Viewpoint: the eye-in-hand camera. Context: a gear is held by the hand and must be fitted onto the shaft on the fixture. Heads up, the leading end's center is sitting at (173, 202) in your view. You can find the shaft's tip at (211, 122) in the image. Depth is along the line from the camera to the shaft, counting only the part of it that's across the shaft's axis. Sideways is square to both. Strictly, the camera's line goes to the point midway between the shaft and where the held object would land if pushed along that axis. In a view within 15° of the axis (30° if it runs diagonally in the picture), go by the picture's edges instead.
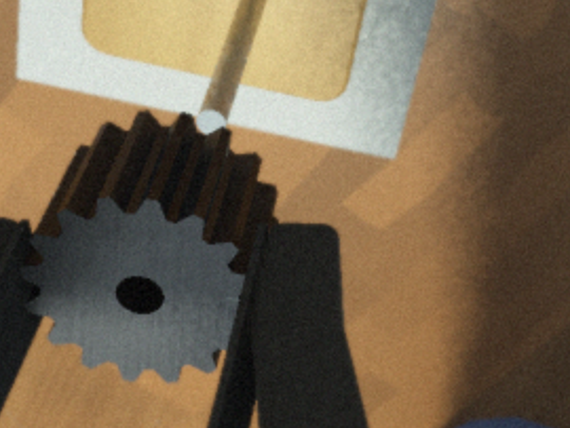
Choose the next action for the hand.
Tilt the gear's rear end 2 degrees away from the camera, pivoting on its leading end. Move the gear 1 mm right and 4 mm away from the camera. Then slide it straight on.
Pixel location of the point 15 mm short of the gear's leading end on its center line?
(152, 262)
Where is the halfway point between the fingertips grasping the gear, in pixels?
(151, 263)
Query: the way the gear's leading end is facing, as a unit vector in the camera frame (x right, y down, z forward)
[0.01, -0.56, 0.83]
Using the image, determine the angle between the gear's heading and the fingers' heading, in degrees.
2
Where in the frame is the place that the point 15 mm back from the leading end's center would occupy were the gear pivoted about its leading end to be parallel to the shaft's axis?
(151, 265)
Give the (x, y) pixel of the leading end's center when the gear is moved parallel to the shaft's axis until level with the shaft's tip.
(209, 102)
